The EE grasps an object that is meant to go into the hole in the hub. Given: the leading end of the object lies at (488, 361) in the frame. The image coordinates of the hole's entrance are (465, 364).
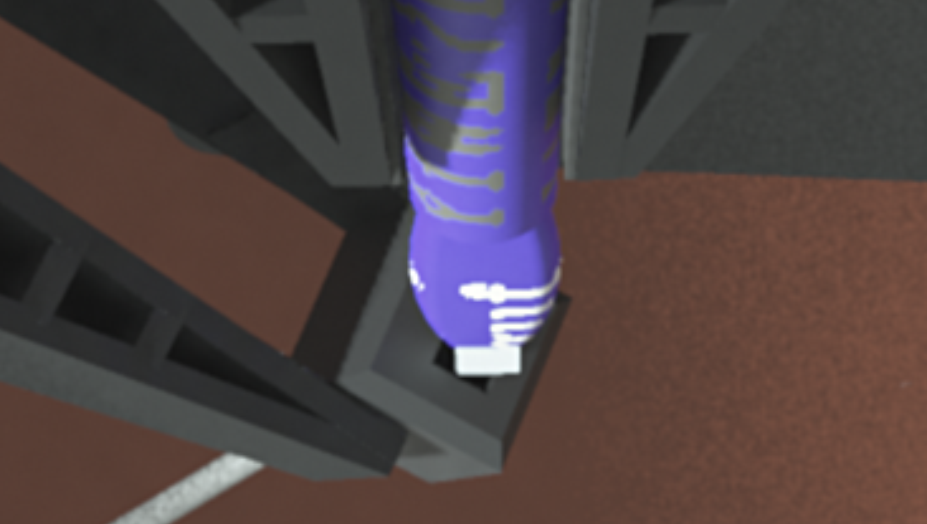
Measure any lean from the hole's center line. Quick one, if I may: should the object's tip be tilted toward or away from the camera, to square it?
Toward
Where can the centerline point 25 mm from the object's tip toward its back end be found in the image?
(484, 233)
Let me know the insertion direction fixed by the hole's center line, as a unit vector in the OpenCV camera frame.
[-0.44, 0.00, 0.90]
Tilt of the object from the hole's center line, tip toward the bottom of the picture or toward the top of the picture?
Down
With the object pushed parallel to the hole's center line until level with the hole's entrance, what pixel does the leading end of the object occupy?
(478, 364)
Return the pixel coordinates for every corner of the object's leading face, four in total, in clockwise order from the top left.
(457, 350), (518, 349), (518, 372), (458, 374)
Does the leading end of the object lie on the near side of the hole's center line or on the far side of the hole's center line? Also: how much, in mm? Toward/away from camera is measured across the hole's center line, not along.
1.1 mm to the far side
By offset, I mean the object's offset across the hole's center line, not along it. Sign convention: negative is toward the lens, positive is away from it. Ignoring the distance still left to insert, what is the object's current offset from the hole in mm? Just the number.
1.1
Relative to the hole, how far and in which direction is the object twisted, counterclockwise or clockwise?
It's twisted 22.8° counterclockwise.
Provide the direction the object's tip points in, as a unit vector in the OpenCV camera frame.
[0.01, 0.22, 0.97]
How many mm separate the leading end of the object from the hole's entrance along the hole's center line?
1.8 mm
